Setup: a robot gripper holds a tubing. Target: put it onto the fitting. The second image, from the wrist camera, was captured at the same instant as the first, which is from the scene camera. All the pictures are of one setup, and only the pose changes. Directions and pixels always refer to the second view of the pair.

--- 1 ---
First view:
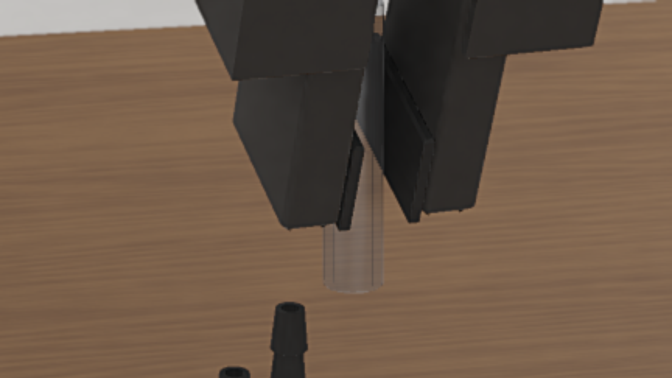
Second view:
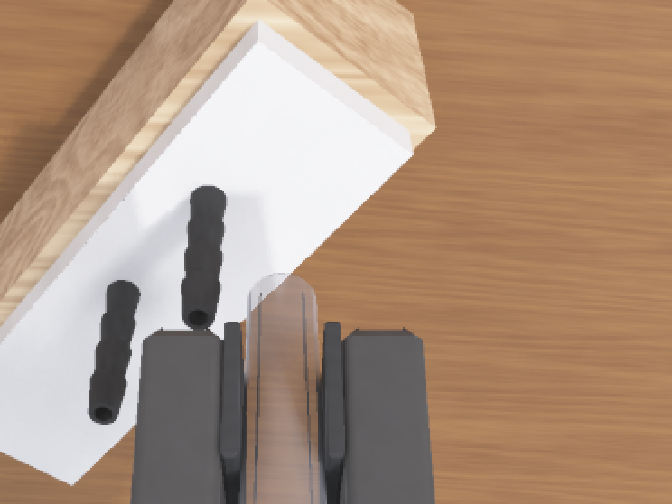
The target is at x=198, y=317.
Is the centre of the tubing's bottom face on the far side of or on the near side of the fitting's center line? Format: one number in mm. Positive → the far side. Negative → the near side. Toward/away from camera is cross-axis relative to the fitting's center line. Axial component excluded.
-4
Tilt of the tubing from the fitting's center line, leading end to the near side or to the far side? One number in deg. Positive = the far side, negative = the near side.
6
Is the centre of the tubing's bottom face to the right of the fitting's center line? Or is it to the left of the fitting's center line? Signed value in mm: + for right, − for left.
10
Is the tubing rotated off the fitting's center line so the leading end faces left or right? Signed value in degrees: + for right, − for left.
0

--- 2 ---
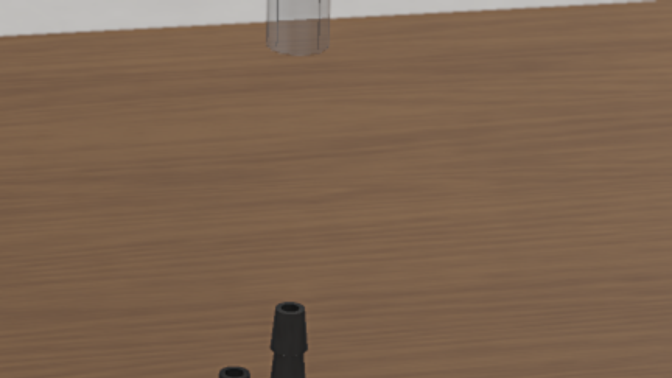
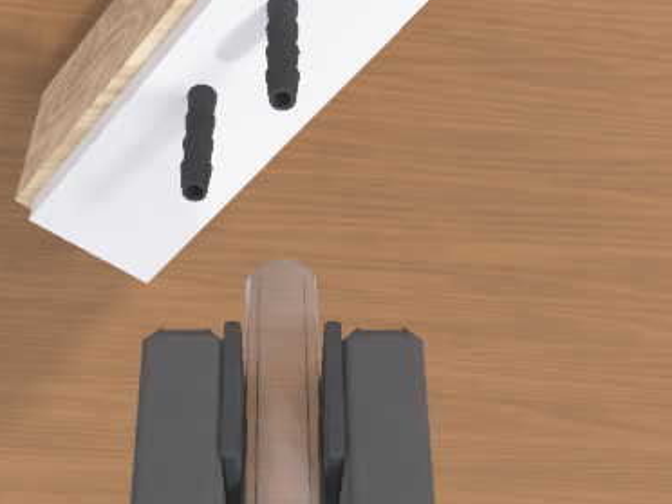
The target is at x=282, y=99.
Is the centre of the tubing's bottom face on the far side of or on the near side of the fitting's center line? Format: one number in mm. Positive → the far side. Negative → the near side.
0
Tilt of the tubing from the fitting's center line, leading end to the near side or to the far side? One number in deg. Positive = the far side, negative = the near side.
3
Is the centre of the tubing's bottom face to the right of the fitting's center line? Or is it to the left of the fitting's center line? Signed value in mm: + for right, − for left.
0
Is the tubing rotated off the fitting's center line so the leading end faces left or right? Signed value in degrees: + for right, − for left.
0

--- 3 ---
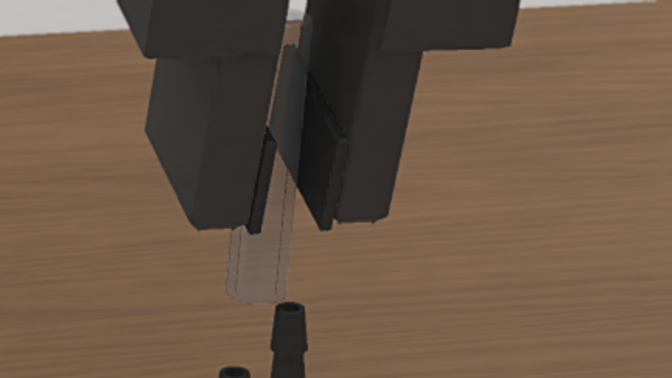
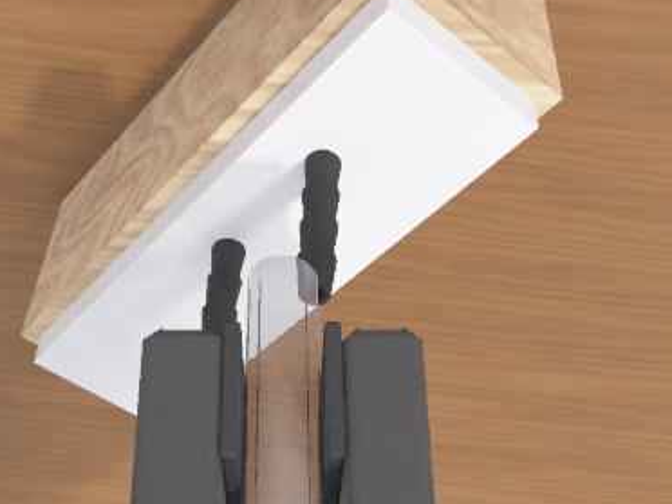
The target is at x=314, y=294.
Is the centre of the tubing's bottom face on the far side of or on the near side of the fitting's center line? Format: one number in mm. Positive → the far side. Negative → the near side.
-3
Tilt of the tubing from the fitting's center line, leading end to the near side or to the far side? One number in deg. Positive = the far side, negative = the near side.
0
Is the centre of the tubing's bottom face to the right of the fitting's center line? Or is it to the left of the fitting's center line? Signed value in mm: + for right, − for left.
-4
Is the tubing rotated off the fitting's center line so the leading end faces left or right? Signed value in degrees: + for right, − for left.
-4

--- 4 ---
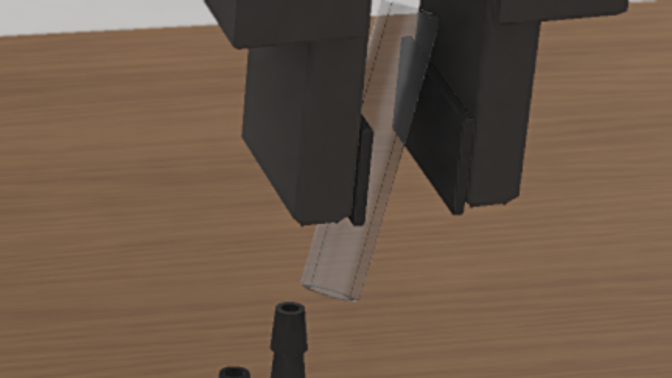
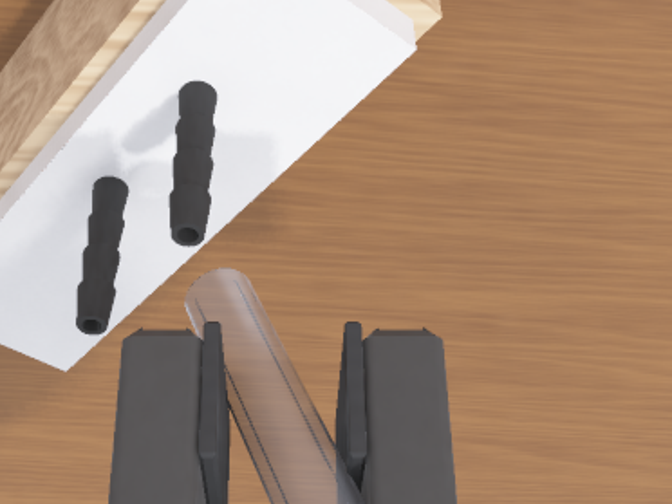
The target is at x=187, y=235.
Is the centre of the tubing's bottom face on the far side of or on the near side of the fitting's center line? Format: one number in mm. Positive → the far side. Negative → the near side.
5
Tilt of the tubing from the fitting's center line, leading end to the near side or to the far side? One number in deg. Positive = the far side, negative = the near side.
13
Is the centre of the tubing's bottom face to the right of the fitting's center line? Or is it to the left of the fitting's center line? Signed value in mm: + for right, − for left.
4
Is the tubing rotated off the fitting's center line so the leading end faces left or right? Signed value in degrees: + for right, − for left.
-18

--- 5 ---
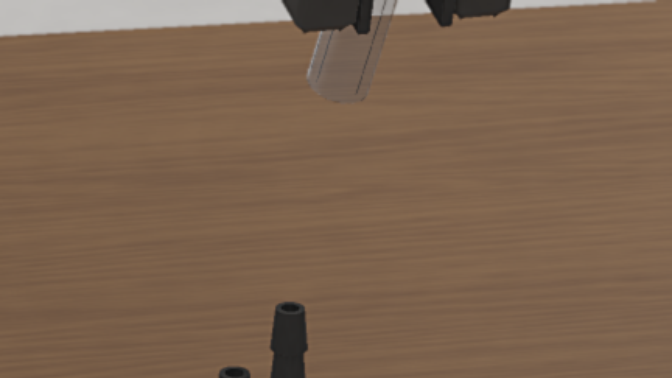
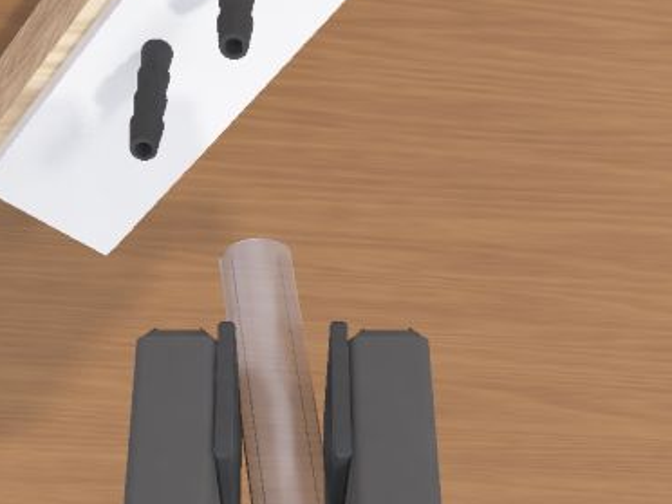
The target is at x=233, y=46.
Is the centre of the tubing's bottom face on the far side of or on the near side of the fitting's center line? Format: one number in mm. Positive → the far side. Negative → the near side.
6
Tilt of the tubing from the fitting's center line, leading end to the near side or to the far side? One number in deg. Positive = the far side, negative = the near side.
-15
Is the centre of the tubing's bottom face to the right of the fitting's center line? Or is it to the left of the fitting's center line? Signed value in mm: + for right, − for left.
4
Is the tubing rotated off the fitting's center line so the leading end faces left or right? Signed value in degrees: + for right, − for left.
-9

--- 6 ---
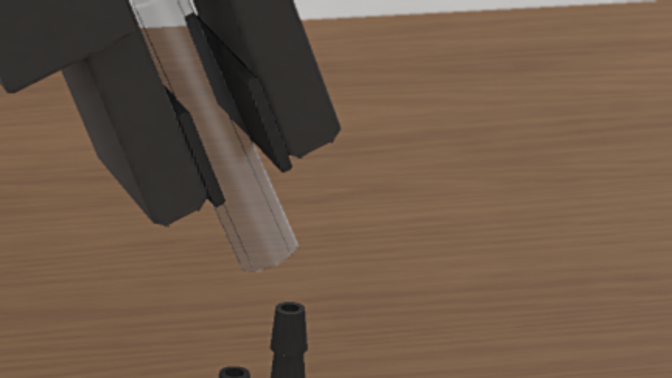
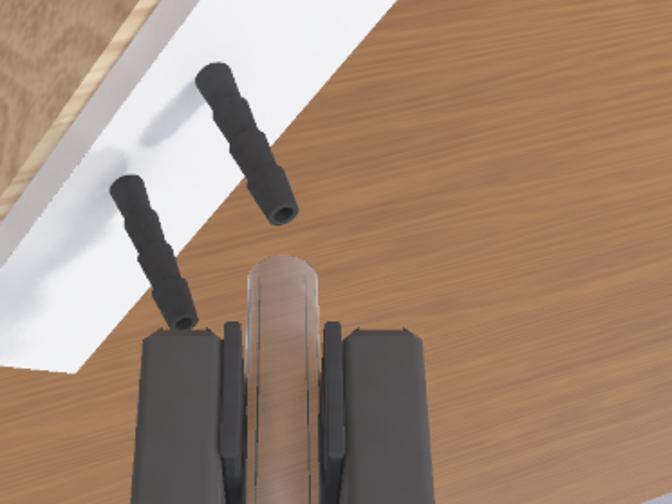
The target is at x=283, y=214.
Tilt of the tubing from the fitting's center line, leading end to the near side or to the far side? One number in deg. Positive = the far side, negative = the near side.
17
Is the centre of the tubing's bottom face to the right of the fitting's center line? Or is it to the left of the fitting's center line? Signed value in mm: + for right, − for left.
-4
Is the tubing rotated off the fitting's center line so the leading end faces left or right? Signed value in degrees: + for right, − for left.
18
